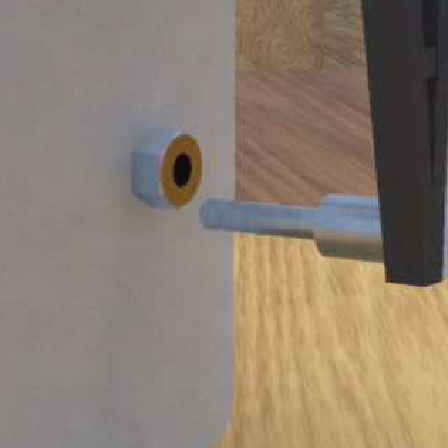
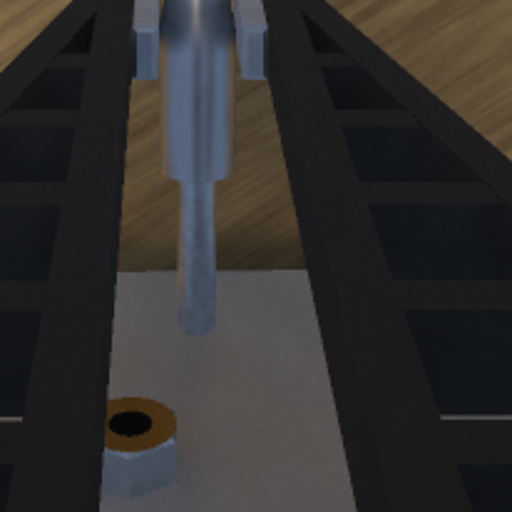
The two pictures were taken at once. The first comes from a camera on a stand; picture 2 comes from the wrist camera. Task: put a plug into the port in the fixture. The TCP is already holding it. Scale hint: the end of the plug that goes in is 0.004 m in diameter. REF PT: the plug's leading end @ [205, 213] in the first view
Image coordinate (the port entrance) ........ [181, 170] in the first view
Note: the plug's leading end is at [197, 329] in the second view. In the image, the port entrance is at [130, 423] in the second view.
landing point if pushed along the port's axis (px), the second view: [197, 402]

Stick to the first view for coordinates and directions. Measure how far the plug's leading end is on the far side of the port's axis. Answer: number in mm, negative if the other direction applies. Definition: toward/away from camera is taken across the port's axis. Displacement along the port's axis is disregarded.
-6.1

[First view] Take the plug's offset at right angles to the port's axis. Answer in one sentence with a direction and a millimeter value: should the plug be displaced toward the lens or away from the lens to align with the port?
It should be displaced 6.1 mm away from the lens.
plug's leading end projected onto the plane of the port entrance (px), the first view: [151, 206]
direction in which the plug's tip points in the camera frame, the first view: [-0.86, -0.06, 0.51]
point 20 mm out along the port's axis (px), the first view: [314, 184]
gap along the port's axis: 8.2 mm
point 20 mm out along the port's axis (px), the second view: [128, 240]
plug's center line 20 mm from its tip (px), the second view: [197, 147]

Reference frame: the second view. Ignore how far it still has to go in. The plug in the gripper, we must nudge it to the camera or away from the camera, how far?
To the camera, 3.9 mm.

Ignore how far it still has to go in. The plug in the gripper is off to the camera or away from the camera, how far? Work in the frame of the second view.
Away from the camera, 3.9 mm.
